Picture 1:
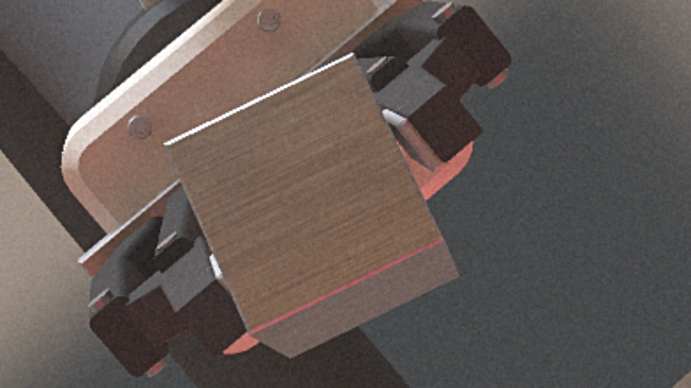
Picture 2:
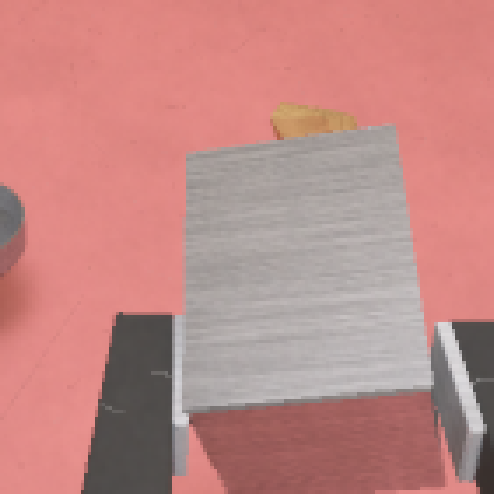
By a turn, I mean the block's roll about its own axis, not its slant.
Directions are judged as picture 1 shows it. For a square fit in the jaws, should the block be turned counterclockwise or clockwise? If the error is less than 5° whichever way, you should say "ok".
counterclockwise
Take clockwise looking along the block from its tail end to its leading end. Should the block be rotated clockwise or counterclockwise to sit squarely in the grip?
clockwise
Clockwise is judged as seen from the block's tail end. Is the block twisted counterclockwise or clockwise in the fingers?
counterclockwise
